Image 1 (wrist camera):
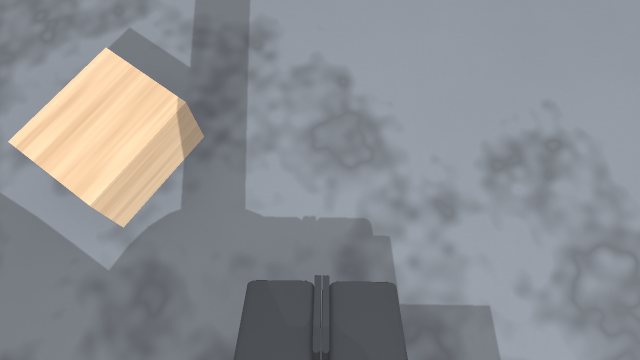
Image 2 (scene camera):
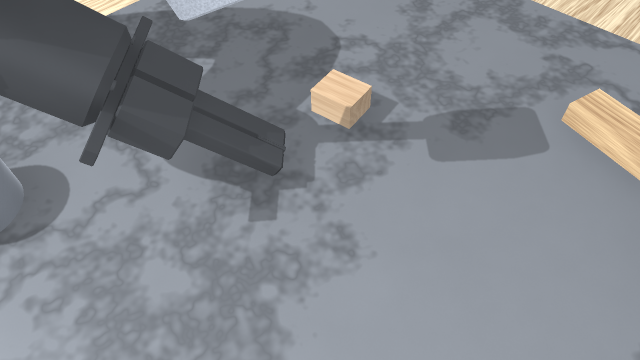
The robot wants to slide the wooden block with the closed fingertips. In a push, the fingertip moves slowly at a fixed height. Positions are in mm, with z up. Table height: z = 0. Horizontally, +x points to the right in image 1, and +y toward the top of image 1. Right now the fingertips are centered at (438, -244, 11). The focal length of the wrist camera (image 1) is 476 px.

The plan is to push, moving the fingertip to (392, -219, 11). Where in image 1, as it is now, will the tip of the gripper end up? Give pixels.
(113, 176)

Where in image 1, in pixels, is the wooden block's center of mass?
(114, 138)

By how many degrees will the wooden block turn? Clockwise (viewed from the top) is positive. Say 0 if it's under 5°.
38

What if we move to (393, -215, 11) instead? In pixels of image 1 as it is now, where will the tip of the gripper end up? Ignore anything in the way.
(121, 160)
